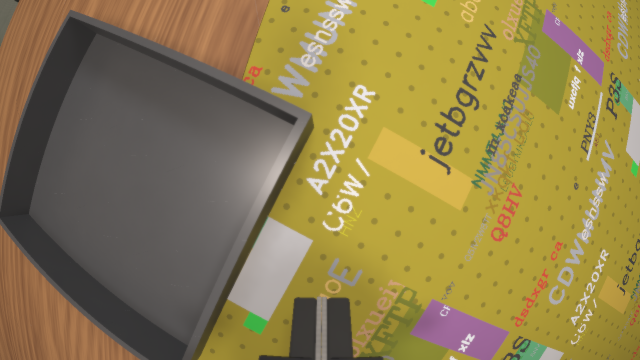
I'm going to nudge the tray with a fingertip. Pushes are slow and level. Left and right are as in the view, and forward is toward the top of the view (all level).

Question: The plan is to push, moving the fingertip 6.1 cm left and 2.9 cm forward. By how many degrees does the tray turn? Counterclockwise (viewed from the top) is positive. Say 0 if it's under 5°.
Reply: 0
